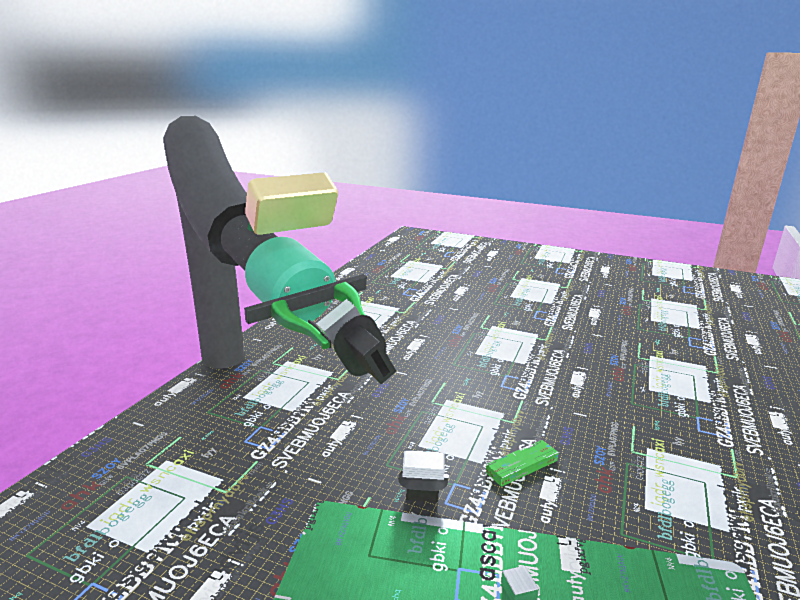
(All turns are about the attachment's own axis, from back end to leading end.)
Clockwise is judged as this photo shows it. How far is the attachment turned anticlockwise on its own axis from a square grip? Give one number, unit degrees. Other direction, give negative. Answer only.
26.6
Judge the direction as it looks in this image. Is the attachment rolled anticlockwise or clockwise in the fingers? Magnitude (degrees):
Anticlockwise, 26.6°
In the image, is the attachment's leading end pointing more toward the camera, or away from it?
Toward
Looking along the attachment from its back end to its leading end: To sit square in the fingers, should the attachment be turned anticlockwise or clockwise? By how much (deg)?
Anticlockwise, 26.6°
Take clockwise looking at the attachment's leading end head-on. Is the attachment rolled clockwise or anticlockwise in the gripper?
Anticlockwise
